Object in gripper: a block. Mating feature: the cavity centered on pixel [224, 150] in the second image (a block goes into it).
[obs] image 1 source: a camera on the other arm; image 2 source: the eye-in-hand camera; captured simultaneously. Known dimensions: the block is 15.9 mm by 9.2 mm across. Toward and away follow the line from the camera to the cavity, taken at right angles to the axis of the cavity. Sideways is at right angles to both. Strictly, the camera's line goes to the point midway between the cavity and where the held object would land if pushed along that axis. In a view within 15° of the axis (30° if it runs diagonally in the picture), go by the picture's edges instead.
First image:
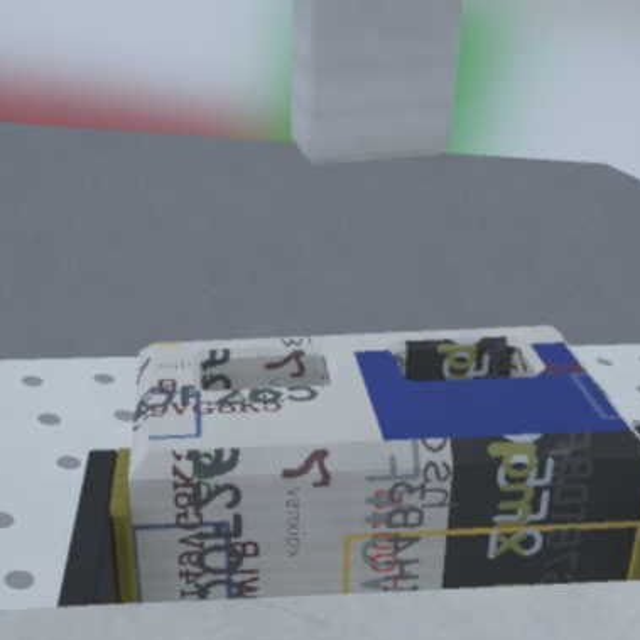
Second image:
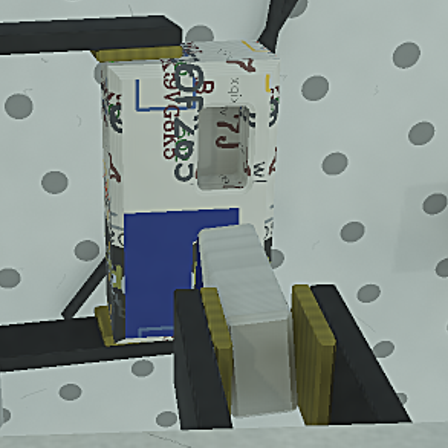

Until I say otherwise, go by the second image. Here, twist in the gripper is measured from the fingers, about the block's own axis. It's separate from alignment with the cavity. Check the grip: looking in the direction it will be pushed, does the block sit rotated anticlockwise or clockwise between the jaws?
It sits rotated anticlockwise between the jaws.
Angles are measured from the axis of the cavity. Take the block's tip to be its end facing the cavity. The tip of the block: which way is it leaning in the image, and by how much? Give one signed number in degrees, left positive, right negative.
-3.3°
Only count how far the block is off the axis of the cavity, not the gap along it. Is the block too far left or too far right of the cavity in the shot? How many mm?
Left, 9.6 mm
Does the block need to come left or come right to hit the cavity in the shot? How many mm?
Right, 9.6 mm
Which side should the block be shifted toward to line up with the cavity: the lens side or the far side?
the lens side
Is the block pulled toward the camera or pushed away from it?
pushed
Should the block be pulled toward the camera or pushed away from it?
pulled
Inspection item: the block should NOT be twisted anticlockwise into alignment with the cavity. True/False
True
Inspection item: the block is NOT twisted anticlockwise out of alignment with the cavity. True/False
False
